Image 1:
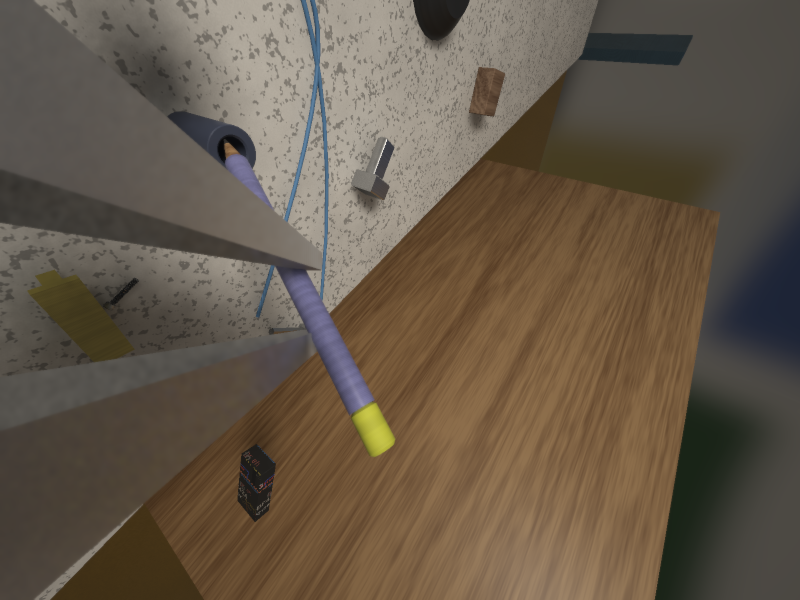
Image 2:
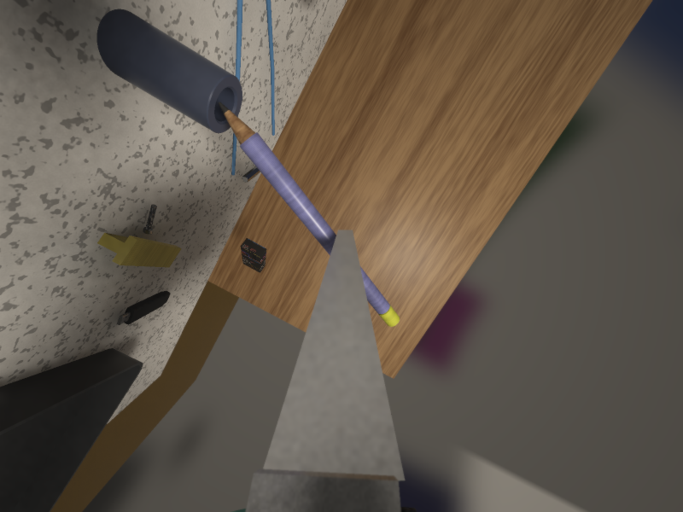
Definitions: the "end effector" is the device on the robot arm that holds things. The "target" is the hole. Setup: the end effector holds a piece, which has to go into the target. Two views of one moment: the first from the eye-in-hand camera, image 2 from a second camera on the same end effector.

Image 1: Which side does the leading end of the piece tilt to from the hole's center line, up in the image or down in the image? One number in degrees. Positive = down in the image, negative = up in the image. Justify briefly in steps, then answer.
Leading end at x=224, y=140
50 mm back along its center line: x=267, y=223
If it were straight, that would be at x=298, y=164
The difference has a component of 67.1 px down in the image
At about 2.66 px/mm, that's 67.1 / 2.66 = 25.2 mm
Its tail end leans asin(25.2 / 50) = 30° that way, so its leading end points up in the image
Answer: -30
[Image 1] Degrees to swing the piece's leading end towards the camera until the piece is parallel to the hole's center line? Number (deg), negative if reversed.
+5
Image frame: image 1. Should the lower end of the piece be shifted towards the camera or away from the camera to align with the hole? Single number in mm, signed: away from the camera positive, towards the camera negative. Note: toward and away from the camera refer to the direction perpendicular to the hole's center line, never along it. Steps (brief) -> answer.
Image 1: leading end at x=224, y=140, hole at x=233, y=152
Image 2: leading end at x=219, y=102, hole at x=226, y=106
Let g be the gap along the axis, d the offset away from image 1's camera, and s the offset downward in image 1
s ≈ -4.0 mm
In image 1 it looks -4.0 mm out along the axis: 0.5 g + 0.87 d + 0.02 s = -4.0
In image 2 it looks -2.7 mm out along the axis: 0.88 g + 0.36 d + 0.32 s = -2.7
Solving: g = 0.3 mm, d = -4.7 mm
Answer: +4.7
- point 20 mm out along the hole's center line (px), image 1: x=259, y=161
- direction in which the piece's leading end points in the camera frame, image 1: [-0.51, -0.82, 0.27]
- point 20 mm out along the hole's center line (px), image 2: x=271, y=132
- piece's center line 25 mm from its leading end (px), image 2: x=265, y=160
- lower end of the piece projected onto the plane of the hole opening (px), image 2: x=218, y=101
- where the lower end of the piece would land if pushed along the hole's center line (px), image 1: x=224, y=139
